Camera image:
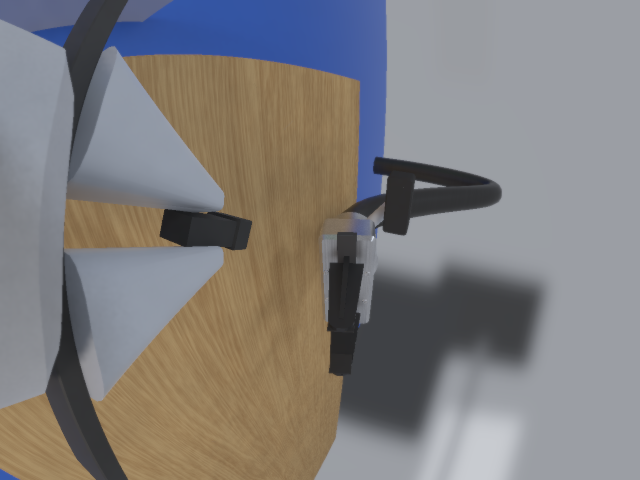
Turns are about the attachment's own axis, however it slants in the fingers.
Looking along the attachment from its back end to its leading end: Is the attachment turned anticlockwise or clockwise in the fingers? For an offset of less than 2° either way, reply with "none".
Clockwise
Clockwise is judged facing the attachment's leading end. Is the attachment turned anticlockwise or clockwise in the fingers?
Anticlockwise
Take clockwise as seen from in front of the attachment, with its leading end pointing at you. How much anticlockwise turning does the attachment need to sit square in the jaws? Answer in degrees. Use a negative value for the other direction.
-15
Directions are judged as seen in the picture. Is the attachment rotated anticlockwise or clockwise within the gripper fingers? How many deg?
15° clockwise
